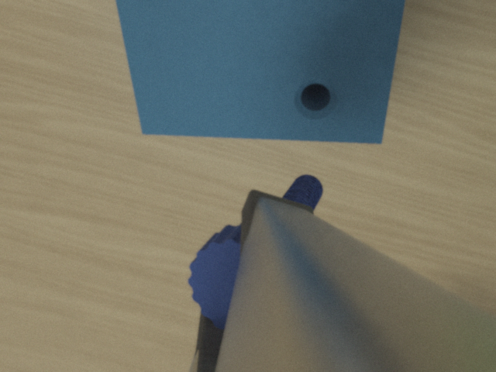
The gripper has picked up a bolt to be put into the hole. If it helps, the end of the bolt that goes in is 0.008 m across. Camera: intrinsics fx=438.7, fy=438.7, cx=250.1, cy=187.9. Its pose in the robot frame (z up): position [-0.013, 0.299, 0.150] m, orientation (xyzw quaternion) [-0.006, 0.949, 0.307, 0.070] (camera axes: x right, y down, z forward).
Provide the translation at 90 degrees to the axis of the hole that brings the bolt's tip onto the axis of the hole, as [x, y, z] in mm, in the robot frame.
[-0.8, -9.6, 0.0]
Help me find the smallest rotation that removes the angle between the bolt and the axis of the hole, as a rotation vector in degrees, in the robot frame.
[-12, -13, 0]
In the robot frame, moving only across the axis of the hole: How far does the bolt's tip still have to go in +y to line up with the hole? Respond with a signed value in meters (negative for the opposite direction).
-0.0096
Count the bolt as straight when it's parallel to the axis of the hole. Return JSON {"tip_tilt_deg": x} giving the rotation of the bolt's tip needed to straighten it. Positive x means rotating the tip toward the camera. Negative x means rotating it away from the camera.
{"tip_tilt_deg": 13}
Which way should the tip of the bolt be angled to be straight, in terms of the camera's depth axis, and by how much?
Toward the camera, 13°
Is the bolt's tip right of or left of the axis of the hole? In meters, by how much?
0.0008 m left
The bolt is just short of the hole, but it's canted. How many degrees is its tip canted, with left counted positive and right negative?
-12°
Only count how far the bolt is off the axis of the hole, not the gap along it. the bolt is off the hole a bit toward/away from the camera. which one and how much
away, 9.6 mm
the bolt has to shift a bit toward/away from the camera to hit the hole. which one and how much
toward, 9.6 mm
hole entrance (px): (315, 100)
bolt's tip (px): (307, 188)
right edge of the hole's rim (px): (330, 100)
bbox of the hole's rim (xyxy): [300, 86, 330, 113]
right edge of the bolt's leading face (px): (323, 190)
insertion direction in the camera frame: [0.14, -0.58, 0.80]
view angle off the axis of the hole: 24°
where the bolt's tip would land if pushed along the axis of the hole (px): (311, 129)
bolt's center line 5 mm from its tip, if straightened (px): (307, 200)
